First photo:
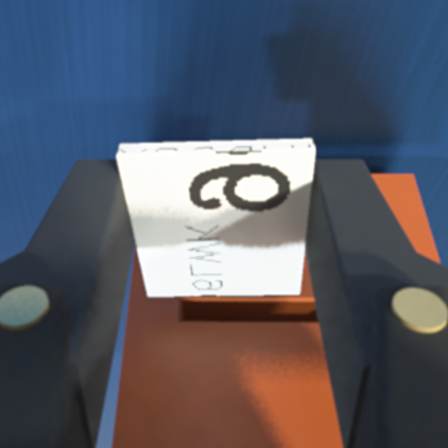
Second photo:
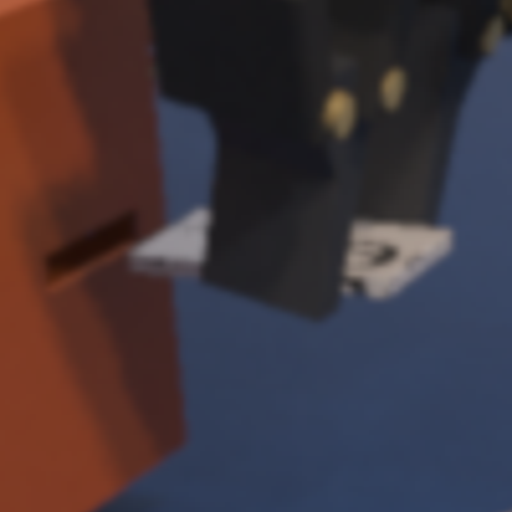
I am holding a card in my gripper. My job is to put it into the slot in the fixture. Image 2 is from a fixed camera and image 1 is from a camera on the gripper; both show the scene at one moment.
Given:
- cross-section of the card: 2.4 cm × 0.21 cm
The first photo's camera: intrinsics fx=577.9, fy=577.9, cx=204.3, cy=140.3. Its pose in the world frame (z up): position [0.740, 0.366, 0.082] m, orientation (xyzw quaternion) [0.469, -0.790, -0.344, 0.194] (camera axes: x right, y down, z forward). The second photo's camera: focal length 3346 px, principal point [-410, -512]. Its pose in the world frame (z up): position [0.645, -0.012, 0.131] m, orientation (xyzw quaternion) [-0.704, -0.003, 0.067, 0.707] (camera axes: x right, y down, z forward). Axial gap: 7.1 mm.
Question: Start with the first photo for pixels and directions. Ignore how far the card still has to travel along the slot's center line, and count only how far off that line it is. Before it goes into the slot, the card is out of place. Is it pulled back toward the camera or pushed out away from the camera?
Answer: Pulled back
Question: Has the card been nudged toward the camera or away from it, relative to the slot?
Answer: Toward it
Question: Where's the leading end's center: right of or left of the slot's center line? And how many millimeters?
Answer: 5.7 mm left
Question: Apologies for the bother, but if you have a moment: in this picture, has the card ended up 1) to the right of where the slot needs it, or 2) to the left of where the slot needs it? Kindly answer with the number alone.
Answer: 2
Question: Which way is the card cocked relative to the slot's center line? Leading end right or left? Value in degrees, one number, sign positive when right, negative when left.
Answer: 2
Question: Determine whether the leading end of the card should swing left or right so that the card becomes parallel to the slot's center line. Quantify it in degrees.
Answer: 2° left
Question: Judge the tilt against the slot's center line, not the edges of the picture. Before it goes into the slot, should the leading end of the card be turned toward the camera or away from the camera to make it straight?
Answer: away
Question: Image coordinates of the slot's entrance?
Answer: [257, 309]
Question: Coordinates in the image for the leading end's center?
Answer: [223, 290]
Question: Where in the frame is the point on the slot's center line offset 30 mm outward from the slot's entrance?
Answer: [268, 201]
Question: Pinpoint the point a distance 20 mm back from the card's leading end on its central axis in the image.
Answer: [218, 209]
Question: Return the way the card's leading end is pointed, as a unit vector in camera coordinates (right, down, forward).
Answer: [0.05, 0.73, 0.69]
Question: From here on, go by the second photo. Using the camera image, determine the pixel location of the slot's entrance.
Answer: [93, 249]
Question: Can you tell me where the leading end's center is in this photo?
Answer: [165, 238]
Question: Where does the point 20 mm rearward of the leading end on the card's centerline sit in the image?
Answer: [322, 254]
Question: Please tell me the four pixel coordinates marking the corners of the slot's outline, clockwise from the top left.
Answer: [46, 258], [135, 210], [138, 240], [48, 289]
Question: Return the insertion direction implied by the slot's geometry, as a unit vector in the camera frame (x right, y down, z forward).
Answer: [-0.83, 0.08, 0.55]
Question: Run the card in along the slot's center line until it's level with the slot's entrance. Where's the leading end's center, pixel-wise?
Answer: [112, 236]
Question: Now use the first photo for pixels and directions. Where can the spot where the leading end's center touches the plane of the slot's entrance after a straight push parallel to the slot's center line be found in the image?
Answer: [223, 311]
